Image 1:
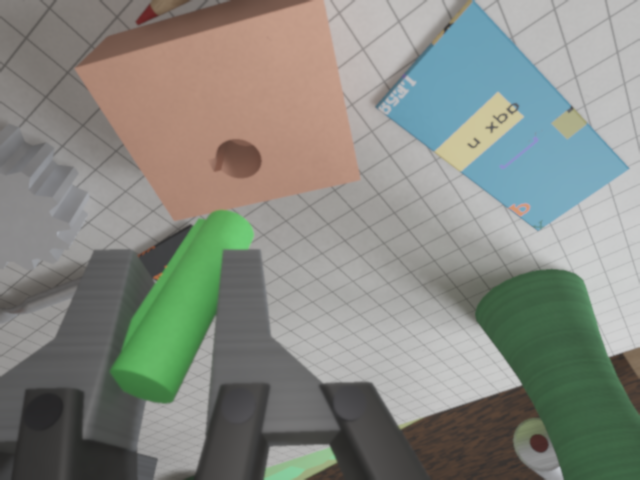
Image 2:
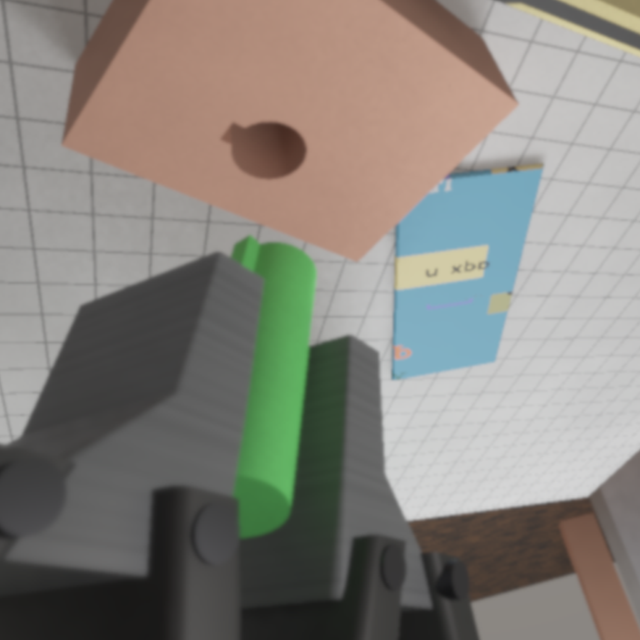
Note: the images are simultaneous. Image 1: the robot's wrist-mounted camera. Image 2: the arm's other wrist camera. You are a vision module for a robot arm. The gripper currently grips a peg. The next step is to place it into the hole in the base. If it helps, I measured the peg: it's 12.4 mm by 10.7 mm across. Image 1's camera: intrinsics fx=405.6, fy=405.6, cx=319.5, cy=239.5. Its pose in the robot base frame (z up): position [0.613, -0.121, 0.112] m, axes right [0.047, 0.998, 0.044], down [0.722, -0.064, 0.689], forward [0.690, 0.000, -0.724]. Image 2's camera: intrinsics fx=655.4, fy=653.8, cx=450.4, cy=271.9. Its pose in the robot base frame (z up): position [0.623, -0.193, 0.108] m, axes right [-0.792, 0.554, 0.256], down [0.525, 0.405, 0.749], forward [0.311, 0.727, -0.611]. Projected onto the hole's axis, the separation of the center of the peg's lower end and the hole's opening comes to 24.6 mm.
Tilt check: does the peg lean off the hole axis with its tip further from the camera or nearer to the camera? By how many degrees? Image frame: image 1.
nearer, 6 deg
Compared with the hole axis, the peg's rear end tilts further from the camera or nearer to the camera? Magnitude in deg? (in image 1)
further, 6 deg
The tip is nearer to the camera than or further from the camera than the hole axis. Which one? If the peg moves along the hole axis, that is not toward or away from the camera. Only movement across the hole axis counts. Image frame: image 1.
further
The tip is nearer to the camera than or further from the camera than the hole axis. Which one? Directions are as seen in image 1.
further
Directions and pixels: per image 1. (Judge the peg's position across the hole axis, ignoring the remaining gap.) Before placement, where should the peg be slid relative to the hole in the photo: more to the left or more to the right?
It should be slid more to the left.
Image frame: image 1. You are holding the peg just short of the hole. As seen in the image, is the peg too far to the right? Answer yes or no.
Yes
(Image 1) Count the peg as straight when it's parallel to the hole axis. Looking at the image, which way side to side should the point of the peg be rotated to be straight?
Left
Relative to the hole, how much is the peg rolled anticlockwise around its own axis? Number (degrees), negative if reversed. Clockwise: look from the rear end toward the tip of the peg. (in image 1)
-16
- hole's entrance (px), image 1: (238, 159)
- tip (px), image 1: (230, 228)
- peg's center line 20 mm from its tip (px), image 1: (188, 302)
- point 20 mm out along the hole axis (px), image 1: (229, 208)
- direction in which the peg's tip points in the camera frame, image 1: [0.22, -0.69, 0.69]
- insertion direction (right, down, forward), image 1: [-0.04, -0.69, 0.72]
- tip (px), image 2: (277, 272)
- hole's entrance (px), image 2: (269, 151)
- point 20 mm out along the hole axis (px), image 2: (281, 240)
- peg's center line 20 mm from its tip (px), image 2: (257, 380)
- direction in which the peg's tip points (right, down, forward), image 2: [-0.09, -0.62, 0.78]
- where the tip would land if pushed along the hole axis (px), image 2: (263, 159)
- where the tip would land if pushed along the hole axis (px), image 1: (241, 165)
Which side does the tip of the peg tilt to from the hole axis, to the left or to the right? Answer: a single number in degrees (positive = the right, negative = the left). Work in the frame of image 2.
+11
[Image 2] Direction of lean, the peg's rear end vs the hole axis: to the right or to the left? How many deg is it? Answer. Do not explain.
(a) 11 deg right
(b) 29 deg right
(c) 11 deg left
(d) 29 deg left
c
